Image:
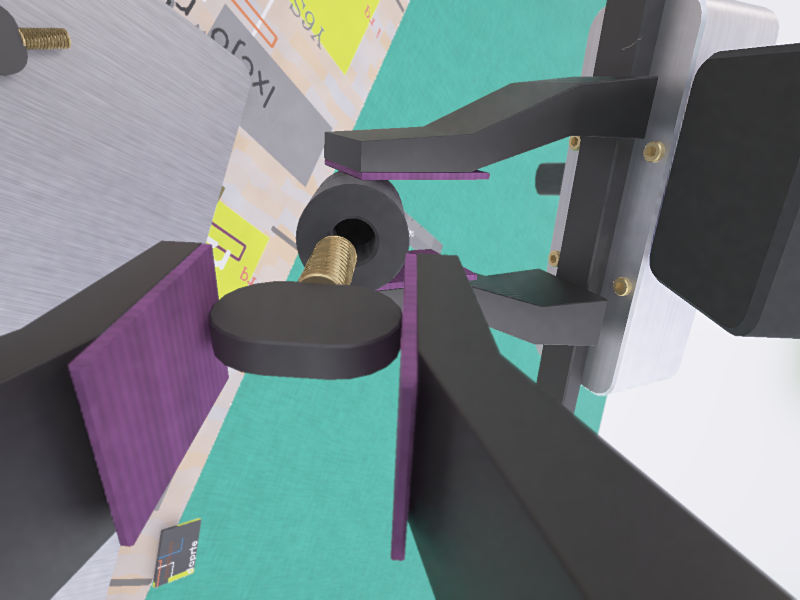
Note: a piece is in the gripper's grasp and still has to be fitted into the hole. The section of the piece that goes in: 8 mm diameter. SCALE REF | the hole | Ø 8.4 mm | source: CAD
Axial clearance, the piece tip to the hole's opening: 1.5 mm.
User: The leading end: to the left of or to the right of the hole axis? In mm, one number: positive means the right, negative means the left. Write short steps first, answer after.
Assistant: Leading end at (335, 255), hole at (352, 241)
Gap along the axis ≈ 1.5 mm
Pushed straight in, it lands at (336, 253)
Its miss has a component of 14.0 px to the left
Scale that way ≈ 5.53 px/mm
Offset = 14.0 / 5.53 = 2.5 mm
Final answer: -2.5
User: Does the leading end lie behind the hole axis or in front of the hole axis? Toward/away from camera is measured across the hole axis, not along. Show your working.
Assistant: Leading end at (335, 255), hole at (352, 241)
Gap along the axis ≈ 1.5 mm
Pushed straight in, it lands at (336, 253)
Its miss has a component of 14.6 px away from the viewer
Scale that way ≈ 5.29 px/mm
Offset = 14.6 / 5.29 = 2.8 mm
Final answer: Behind
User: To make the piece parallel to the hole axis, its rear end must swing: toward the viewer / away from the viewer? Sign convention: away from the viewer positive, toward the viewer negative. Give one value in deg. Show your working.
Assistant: Leading end at (335, 255)
30 mm back along its center line: (302, 340)
If it were straight, that would be at (317, 323)
The difference has a component of 20.3 px away from the viewer
At about 7.15 px/mm, that's 20.3 / 7.15 = 2.8 mm
Its rear end leans asin(2.8 / 30) = 5° that way, so its leading end points toward the viewer
Final answer: -5
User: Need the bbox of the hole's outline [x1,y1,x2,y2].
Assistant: [329, 219, 375, 263]
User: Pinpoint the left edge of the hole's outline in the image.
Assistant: (330, 236)
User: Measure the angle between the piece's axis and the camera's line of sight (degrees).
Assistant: 23°
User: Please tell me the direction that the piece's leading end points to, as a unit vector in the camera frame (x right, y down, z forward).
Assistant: [0.03, -0.44, 0.90]
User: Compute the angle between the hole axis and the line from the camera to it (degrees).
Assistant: 15°
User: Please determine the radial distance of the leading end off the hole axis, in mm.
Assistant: 3.7 mm
